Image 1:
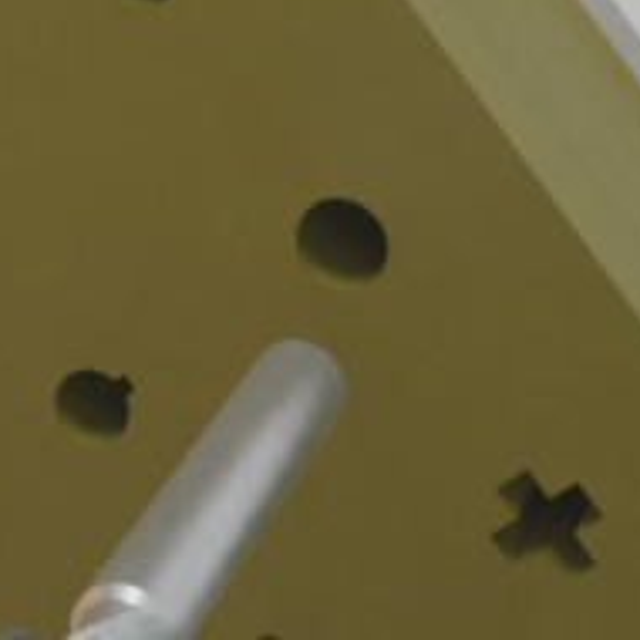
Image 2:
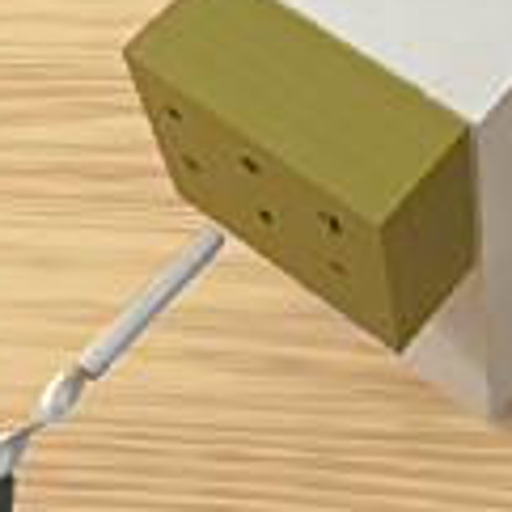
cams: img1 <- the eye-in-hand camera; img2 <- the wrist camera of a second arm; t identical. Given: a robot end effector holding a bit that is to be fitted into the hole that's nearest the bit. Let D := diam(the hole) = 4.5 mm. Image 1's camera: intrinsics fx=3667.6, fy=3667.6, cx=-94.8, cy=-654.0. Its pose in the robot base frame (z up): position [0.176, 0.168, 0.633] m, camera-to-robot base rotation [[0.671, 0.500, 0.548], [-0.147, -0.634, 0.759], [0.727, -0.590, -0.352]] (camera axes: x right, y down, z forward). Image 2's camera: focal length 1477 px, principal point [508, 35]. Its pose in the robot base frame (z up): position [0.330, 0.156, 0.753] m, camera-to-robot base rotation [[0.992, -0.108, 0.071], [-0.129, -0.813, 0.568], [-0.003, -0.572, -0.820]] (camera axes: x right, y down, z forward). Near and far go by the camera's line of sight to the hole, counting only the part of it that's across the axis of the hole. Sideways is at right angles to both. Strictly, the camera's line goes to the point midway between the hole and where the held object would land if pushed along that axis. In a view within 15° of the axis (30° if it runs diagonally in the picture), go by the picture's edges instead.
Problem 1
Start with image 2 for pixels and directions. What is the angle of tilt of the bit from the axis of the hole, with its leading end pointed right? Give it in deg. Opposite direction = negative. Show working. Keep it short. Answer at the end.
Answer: Leading end at [215, 233]
30 mm back along its center line: [62, 393]
If it were straight, that would be at [62, 393]
The difference has a component of 0.0 px left
At about 7.42 px/mm, that's 0.0 / 7.42 = 0.0 mm
Its back end leans asin(0.0 / 30) = 0° that way
Answer: 0

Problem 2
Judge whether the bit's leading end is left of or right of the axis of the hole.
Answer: Right
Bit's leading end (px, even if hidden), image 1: [301, 383]
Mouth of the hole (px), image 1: [341, 243]
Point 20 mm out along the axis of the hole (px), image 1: [223, 402]
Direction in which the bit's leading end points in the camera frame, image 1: [0.36, -0.11, 0.93]
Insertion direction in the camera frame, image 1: [0.36, -0.11, 0.93]
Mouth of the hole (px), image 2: [252, 167]
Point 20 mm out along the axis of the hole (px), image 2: [157, 266]
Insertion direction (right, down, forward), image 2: [0.60, -0.66, 0.46]
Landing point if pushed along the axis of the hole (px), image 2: [266, 179]
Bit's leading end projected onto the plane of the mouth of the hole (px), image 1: [362, 297]

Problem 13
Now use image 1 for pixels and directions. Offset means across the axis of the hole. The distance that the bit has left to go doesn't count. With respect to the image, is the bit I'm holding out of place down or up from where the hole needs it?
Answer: down

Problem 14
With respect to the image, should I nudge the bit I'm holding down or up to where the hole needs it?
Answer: up
